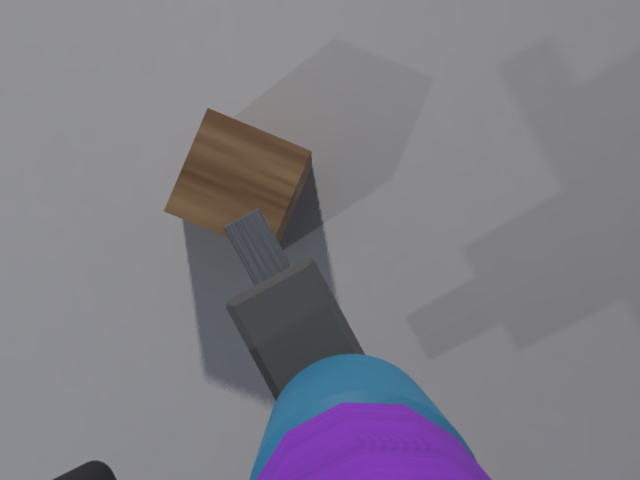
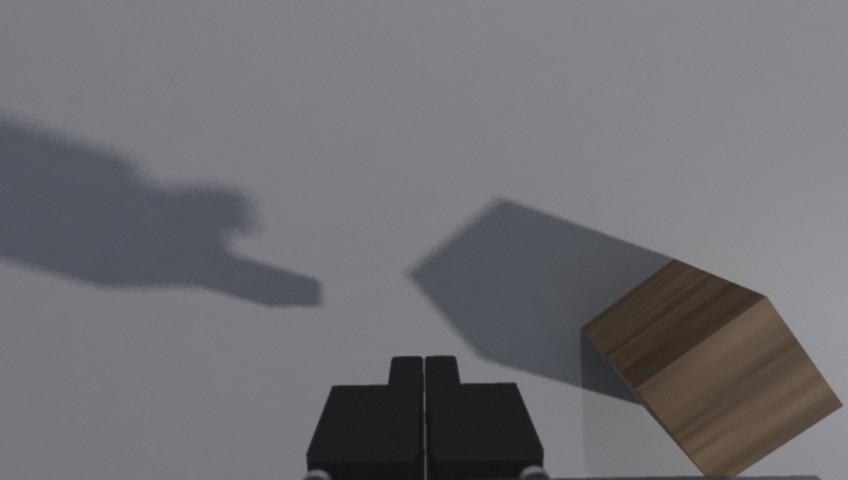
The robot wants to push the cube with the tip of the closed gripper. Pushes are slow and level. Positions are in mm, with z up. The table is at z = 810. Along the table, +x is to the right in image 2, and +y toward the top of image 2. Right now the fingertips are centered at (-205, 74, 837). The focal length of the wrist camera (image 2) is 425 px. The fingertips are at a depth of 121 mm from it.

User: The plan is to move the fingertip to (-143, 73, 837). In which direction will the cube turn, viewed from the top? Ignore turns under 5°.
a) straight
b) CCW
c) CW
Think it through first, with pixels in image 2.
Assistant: The push goes from (424, 370) to (641, 371).
In image 2, it goes mostly right.
The center of mass is at (693, 361). Projected to the push's height, it's at (710, 374).
The push's line passes through the center of mass.
Pushing right, through the center of mass, slides it with almost no turn.
Answer: a

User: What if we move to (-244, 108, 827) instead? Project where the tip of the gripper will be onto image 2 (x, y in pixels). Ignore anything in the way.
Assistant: (287, 246)

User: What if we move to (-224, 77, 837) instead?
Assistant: (354, 360)
